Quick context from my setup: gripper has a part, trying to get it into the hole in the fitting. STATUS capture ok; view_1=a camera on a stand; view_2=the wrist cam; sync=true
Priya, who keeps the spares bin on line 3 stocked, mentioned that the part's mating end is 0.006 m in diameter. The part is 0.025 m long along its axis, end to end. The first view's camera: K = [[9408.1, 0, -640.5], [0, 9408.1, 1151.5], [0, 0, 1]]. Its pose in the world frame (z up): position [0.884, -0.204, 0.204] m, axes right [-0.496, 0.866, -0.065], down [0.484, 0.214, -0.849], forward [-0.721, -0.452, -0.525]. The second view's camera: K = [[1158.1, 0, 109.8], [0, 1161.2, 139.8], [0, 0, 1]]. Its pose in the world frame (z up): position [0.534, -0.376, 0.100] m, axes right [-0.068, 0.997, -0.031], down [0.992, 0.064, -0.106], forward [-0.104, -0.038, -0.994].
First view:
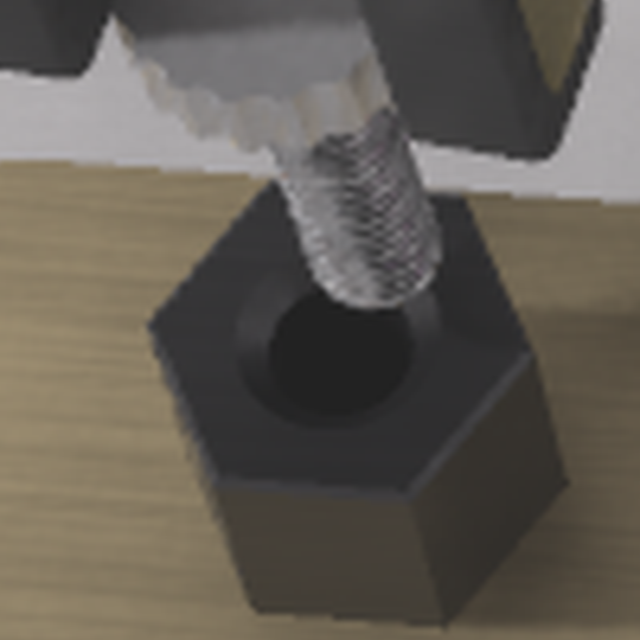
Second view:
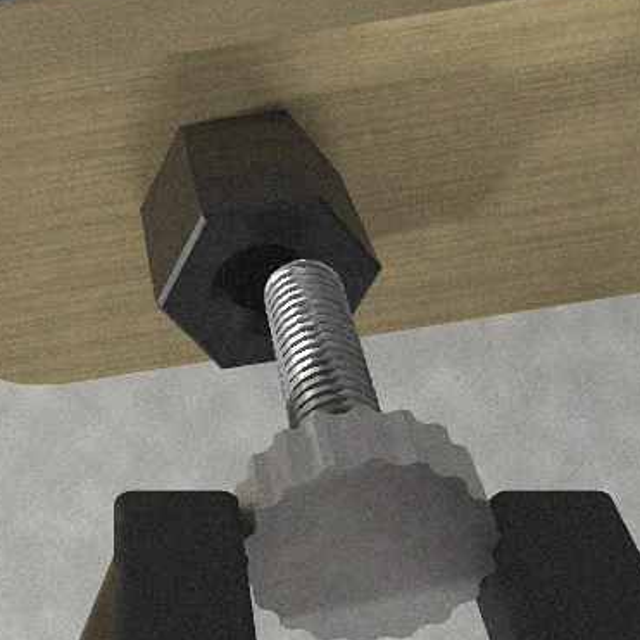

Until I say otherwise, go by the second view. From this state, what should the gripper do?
Swing the part's tail end 3° to the right and 4° further from the camera, pivoting on its tip. Shift the part 2 mm to the left and 2 mm further from the camera. Then push it straight in.

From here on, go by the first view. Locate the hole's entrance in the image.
(337, 336)

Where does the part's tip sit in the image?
(377, 255)

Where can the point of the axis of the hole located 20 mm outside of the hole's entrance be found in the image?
(276, 132)

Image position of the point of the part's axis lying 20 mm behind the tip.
(294, 23)

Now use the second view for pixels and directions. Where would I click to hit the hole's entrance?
(269, 289)

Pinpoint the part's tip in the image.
(302, 290)

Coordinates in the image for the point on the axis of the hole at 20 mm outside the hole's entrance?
(328, 481)

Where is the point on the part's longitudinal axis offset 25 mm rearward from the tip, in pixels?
(368, 551)

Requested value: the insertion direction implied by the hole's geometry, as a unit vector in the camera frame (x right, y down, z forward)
[-0.07, -0.50, 0.86]

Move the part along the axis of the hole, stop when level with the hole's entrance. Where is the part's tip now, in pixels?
(292, 260)

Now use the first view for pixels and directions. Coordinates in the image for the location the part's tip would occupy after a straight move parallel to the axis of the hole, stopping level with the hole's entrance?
(388, 292)
